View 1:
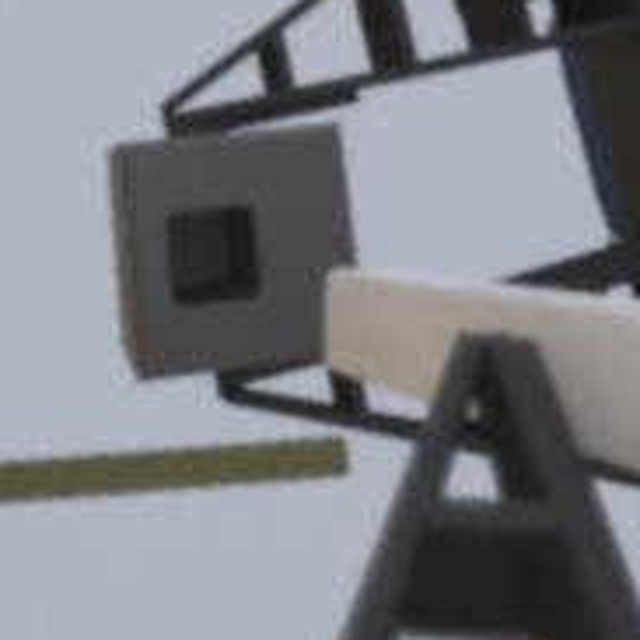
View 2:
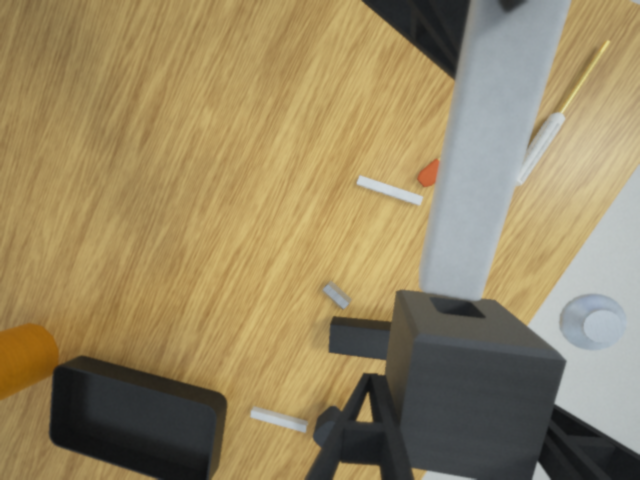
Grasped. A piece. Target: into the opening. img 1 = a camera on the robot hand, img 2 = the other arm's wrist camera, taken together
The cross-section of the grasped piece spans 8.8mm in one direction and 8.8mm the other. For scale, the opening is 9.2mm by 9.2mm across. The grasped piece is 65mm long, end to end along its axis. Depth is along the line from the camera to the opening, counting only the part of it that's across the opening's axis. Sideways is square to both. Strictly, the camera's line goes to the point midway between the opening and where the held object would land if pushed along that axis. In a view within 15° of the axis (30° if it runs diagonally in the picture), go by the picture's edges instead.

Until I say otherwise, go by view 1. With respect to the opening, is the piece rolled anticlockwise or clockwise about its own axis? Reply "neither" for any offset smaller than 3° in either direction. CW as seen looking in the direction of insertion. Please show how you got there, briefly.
Across its tip, its midline runs from (365, 370) to (367, 270)
Matched to the opening, that would run from (372, 370) to (360, 270)
So it's rolled about 9° clockwise
Final answer: Clockwise
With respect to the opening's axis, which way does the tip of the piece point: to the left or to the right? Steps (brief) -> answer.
Tip at (366, 319)
30 mm back along its center line: (577, 366)
If it were straight, that would be at (501, 374)
The difference has a component of 80.3 px to the right
At about 14.25 px/mm, that's 80.3 / 14.25 = 5.6 mm
Its tail end leans asin(5.6 / 30) = 11° that way, so its tip points to the left
Final answer: Left
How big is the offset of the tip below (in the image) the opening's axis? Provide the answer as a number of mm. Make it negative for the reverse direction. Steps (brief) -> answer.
Tip at (366, 319), opening at (213, 255)
Gap along the axis ≈ 8.5 mm
Pushed straight in, it lands at (341, 309)
Its miss has a component of 56.3 px toward the bottom of the picture
Scale that way ≈ 10.44 px/mm
Offset = 56.3 / 10.44 = 5.4 mm
Final answer: 5.4
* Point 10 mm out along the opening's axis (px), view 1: (229, 261)
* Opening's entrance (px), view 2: (455, 306)
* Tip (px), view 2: (446, 283)
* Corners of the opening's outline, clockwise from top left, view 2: (427, 296), (470, 301), (488, 319), (438, 313)
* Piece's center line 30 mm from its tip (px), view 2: (498, 69)
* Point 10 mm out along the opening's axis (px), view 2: (464, 260)
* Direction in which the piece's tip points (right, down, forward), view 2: [-0.04, 0.92, 0.40]
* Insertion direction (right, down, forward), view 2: [-0.07, 0.97, 0.22]
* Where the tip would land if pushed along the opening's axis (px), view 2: (438, 331)
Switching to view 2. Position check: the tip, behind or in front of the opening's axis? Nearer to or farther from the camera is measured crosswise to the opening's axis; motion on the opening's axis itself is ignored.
In front
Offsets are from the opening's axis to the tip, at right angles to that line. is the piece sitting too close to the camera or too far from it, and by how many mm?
too close to the camera, 14.1 mm
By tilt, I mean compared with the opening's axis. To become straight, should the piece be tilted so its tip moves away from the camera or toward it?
It should be tilted so its tip moves toward the camera.
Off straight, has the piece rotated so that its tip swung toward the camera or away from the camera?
Away from the camera
